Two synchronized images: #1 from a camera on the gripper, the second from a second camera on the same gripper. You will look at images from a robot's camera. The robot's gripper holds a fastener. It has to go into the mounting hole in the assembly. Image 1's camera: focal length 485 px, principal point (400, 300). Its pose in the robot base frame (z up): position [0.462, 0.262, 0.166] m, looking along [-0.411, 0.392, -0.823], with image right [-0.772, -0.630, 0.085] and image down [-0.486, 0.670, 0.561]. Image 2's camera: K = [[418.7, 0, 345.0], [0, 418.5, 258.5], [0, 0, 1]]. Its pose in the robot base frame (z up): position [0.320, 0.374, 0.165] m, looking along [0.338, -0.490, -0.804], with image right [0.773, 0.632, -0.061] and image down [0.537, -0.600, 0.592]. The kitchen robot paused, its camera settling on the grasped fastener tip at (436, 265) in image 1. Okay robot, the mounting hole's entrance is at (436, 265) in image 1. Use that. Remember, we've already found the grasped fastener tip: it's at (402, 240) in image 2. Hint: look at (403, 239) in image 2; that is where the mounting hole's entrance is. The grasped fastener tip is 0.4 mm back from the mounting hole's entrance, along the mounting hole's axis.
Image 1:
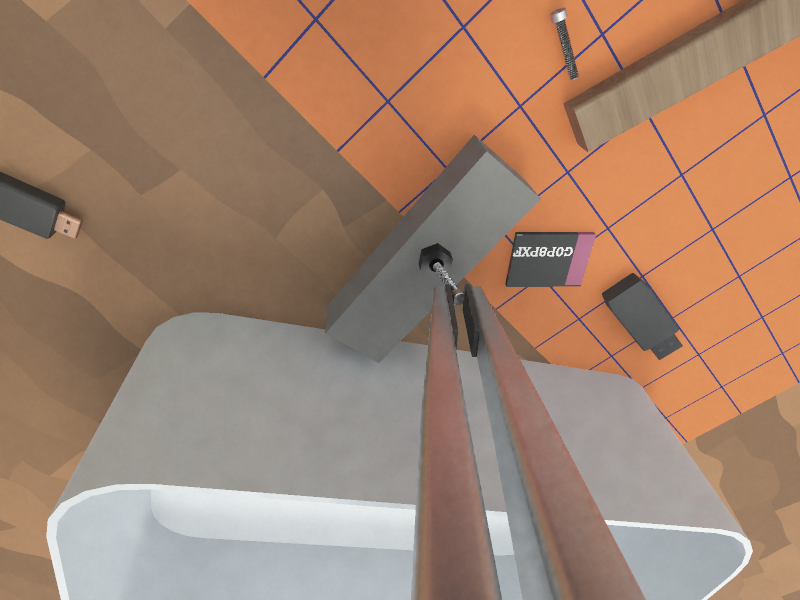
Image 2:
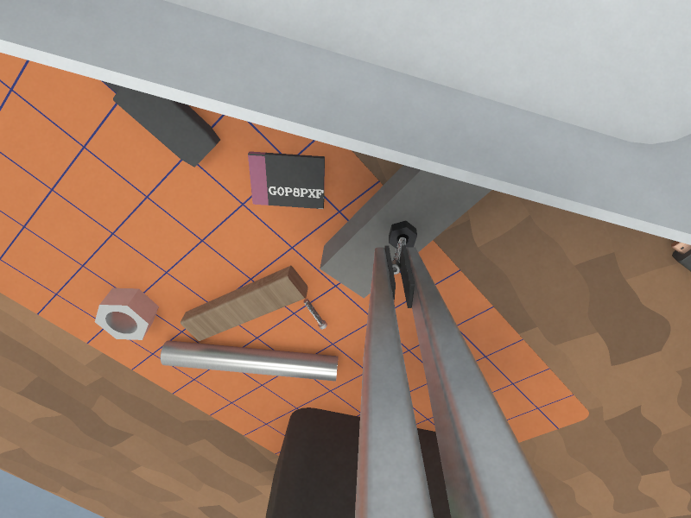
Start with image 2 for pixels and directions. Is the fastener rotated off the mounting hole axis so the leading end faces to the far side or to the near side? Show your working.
Leading end at (402, 240)
20 mm back along its center line: (394, 268)
If it were straight, that would be at (405, 270)
The difference has a component of 2.2 px to the near side
At about 2.17 px/mm, that's 2.2 / 2.17 = 1.0 mm
Its rear end leans asin(1.0 / 20) = 3° that way, so its leading end points to the far side
Answer: far side
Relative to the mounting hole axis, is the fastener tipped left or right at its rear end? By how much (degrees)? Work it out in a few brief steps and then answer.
Leading end at (402, 240)
20 mm back along its center line: (394, 268)
If it were straight, that would be at (405, 270)
The difference has a component of 11.0 px left
At about 2.77 px/mm, that's 11.0 / 2.77 = 4.0 mm
Its rear end leans asin(4.0 / 20) = 12° that way, so its leading end points right
Answer: 12° left
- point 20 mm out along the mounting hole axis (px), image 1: (446, 298)
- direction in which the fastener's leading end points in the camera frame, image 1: [-0.29, -0.55, 0.78]
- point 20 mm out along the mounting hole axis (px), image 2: (405, 269)
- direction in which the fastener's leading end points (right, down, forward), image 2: [0.26, -0.56, 0.79]
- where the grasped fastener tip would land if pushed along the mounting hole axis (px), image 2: (402, 239)
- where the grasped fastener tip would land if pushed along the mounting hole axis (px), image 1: (436, 265)
